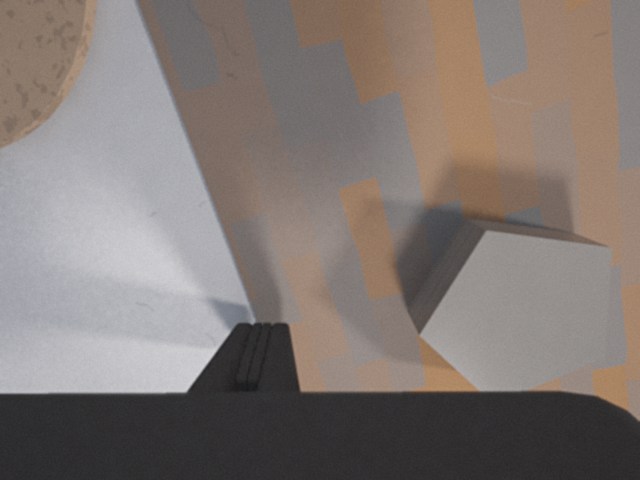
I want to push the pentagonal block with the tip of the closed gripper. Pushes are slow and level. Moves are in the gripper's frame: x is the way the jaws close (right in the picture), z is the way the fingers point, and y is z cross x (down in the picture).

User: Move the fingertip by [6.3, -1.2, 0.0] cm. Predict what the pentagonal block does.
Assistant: It slides along with almost no turn.

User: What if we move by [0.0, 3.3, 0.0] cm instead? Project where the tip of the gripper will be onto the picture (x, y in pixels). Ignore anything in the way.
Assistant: [267, 434]

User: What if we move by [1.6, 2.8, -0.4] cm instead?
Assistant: [317, 430]
